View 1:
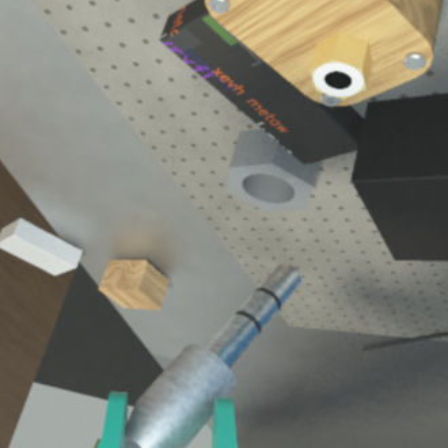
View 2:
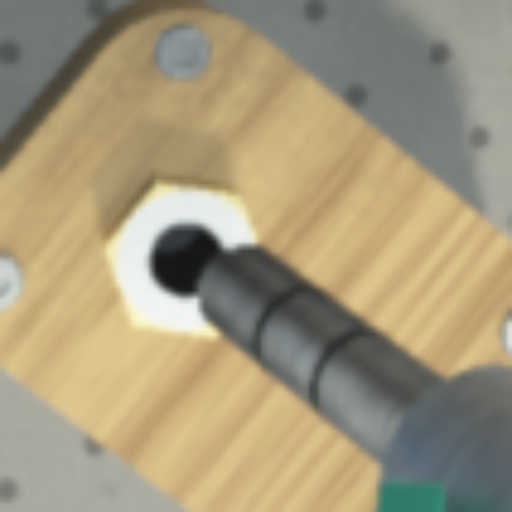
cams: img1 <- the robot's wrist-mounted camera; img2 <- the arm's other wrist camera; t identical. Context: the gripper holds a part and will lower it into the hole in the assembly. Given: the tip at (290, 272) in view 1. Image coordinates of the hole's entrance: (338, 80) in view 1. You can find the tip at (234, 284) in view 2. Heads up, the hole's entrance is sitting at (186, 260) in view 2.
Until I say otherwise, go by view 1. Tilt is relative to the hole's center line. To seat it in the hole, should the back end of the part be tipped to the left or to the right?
right
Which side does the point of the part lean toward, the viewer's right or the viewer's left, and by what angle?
The viewer's right, 21°
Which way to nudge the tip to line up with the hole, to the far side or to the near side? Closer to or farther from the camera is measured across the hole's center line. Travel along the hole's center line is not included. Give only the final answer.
near side
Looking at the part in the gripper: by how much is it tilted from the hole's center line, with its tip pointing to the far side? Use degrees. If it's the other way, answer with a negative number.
+14
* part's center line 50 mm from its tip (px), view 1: (144, 443)
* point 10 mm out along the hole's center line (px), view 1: (329, 113)
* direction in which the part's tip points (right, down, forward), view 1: [0.62, -0.61, 0.49]
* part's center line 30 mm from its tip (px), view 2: (471, 467)
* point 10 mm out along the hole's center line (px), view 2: (194, 277)
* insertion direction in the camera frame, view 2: [-0.22, -0.04, 0.98]
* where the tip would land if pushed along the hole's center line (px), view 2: (186, 197)
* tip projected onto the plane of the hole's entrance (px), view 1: (334, 94)
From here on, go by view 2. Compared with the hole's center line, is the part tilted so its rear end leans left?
no
